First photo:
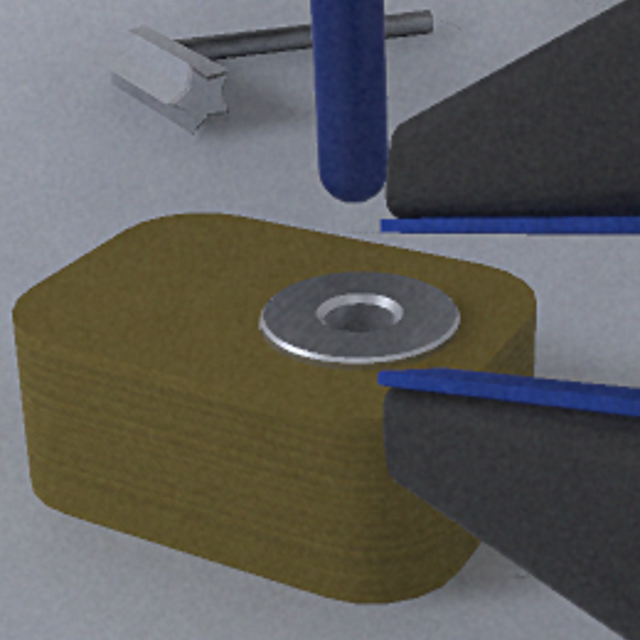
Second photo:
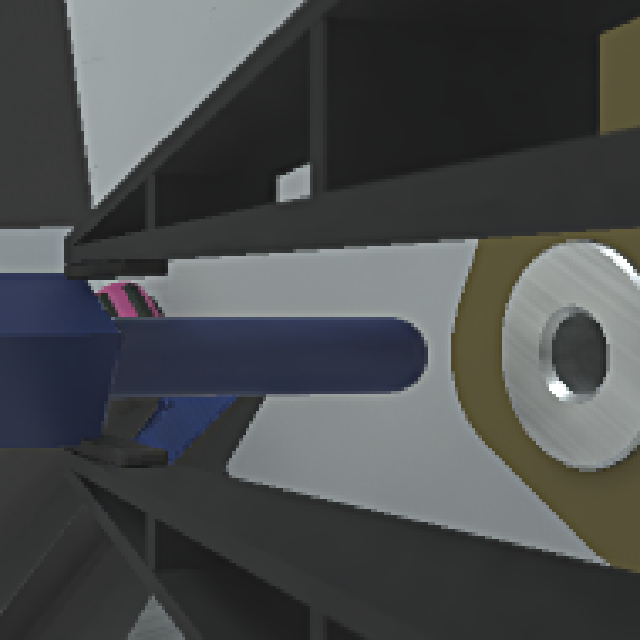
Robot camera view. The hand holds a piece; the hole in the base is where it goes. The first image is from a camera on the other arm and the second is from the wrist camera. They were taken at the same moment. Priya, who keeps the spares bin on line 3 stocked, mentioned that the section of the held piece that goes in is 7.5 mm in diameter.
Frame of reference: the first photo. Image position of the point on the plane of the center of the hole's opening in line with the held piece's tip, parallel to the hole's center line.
(356, 324)

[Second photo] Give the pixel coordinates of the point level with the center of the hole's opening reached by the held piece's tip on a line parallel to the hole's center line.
(551, 349)

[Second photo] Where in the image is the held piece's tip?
(420, 354)

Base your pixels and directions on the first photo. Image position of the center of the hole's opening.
(359, 312)

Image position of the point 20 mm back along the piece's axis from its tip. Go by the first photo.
(347, 17)

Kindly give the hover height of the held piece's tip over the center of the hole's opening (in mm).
15 mm

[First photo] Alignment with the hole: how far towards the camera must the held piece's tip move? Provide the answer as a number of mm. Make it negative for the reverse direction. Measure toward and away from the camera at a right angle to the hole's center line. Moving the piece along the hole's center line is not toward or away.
-3

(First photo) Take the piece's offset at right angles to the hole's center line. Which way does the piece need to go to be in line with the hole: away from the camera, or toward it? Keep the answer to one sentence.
It needs to go away from the camera.

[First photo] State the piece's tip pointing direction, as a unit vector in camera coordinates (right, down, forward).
[0.05, 0.92, 0.39]

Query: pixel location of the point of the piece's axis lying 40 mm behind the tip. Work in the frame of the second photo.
(26, 358)

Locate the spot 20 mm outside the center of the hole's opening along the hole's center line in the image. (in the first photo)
(357, 144)

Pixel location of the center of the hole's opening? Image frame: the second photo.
(572, 354)

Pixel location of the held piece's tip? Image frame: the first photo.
(354, 200)

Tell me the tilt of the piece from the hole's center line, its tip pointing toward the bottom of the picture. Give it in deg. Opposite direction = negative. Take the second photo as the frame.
1

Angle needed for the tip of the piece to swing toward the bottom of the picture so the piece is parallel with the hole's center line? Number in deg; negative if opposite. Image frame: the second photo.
-1
